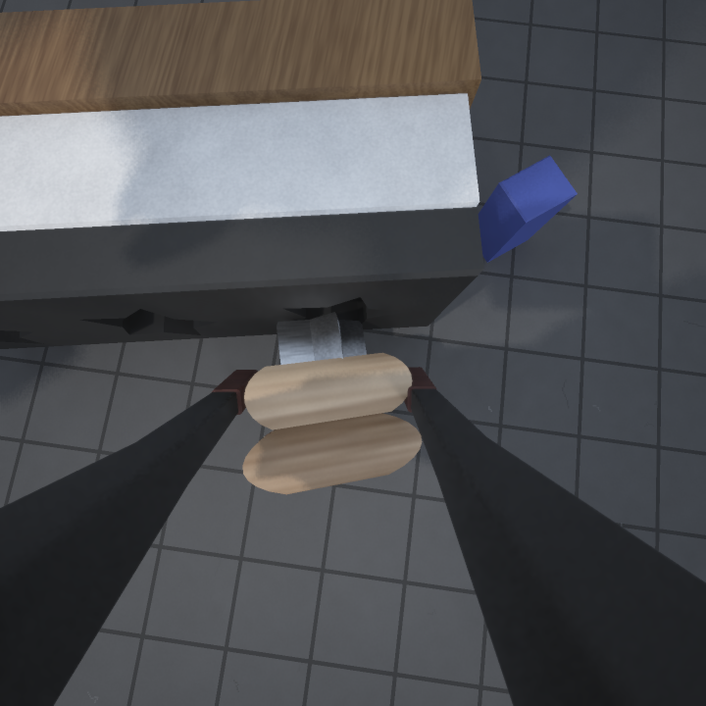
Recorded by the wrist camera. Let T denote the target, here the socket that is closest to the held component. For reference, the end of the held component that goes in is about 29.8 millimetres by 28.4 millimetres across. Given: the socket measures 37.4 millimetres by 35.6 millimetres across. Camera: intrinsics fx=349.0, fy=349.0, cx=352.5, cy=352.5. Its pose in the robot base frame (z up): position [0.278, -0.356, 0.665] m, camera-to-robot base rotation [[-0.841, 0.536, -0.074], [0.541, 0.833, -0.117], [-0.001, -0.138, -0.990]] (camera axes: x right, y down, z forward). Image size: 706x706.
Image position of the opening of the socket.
(340, 315)
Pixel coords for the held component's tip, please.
(315, 325)
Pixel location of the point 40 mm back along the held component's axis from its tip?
(332, 448)
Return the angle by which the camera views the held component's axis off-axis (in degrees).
76°
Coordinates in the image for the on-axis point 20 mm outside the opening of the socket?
(343, 378)
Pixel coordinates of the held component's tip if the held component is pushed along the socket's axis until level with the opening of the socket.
(315, 320)
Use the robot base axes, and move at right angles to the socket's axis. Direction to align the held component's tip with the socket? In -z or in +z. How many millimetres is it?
+z, 5.3 mm
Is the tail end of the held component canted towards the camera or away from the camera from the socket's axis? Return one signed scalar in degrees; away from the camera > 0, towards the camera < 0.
-1
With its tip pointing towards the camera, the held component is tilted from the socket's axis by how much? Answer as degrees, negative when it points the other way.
-1
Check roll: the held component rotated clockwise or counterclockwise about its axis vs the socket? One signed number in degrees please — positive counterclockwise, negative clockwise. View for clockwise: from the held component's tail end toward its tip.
-11
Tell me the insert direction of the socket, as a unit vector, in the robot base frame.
[-0.49, -0.87, 0.00]
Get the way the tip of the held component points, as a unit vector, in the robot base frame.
[-0.41, -0.91, -0.01]
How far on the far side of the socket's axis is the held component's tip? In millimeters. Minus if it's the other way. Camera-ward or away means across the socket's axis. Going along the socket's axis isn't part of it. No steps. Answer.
5.8
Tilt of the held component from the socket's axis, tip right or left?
Left
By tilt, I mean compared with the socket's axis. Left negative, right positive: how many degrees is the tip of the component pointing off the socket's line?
-5°
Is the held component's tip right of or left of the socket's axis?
Left
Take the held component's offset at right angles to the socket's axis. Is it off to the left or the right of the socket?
left
